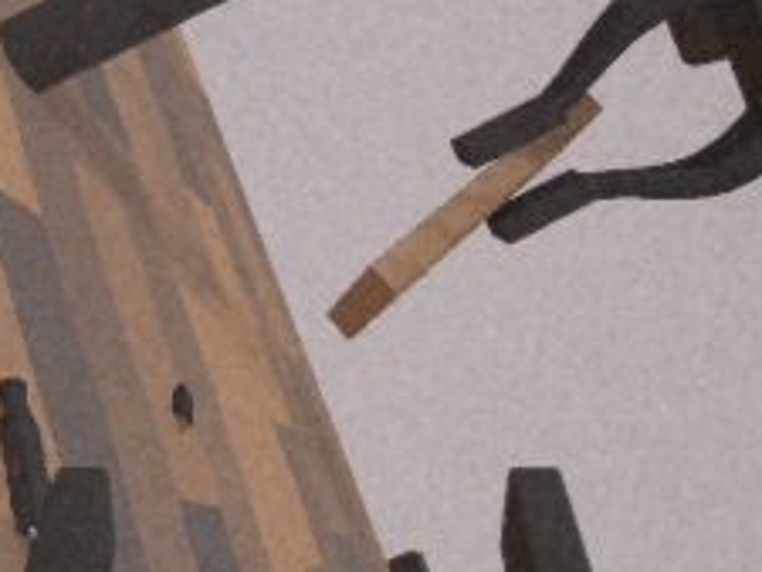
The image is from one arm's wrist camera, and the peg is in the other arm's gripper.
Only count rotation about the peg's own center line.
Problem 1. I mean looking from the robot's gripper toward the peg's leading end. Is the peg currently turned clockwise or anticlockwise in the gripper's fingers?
clockwise
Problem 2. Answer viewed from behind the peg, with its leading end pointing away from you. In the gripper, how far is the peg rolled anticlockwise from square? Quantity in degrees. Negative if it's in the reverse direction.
-25.9
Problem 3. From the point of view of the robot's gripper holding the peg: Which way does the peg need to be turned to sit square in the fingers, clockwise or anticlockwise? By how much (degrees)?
anticlockwise, 25.9°
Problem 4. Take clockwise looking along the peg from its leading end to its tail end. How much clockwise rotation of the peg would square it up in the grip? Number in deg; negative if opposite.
25.9
